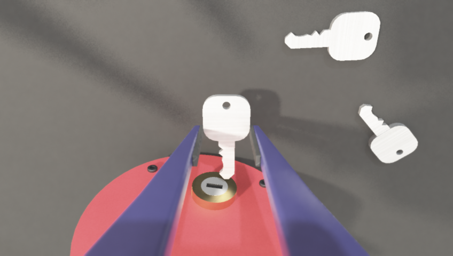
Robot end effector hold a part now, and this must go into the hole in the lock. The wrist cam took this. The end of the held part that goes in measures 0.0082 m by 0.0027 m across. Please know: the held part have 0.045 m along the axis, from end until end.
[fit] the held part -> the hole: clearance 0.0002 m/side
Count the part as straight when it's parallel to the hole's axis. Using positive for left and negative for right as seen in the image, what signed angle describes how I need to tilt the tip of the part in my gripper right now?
6°
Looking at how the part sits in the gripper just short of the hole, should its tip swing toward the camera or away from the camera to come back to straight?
Its tip should swing 9° away from the camera.
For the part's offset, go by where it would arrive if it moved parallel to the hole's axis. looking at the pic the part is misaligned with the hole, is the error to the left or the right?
to the right
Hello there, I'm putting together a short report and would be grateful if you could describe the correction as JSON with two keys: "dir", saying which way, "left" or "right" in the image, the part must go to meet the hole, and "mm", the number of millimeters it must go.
{"dir": "left", "mm": 6}
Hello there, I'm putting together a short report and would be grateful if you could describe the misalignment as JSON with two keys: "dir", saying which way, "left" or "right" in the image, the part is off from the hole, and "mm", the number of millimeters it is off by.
{"dir": "right", "mm": 6}
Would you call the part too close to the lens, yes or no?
No
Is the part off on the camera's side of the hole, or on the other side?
the other side
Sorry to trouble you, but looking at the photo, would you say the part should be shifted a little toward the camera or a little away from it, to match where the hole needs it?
toward
